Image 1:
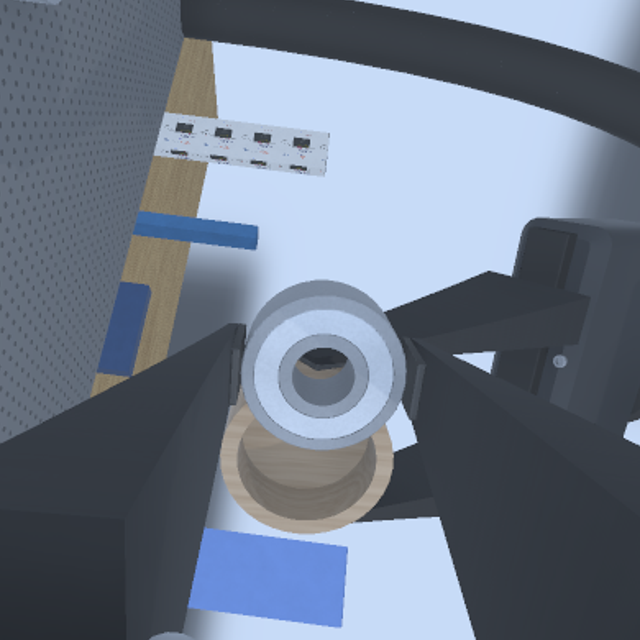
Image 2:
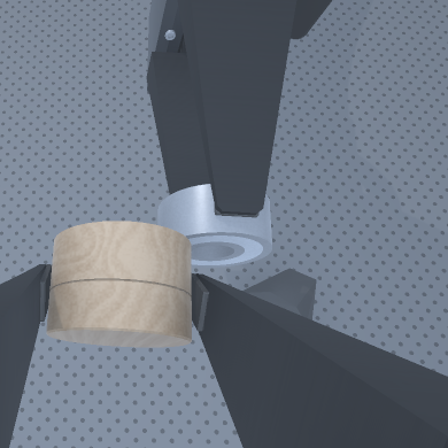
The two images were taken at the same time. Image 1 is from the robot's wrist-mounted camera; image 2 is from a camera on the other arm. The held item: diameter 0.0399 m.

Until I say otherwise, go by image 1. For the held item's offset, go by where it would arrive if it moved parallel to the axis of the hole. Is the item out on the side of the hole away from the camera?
No

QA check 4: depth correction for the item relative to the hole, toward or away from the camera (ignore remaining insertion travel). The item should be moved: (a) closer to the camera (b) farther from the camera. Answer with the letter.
b

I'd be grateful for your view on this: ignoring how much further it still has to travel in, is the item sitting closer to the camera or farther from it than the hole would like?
closer

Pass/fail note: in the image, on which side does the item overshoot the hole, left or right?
Right

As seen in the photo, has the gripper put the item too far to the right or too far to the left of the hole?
It has put it too far to the right.

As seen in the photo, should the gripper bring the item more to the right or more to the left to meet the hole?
It should bring it more to the left.
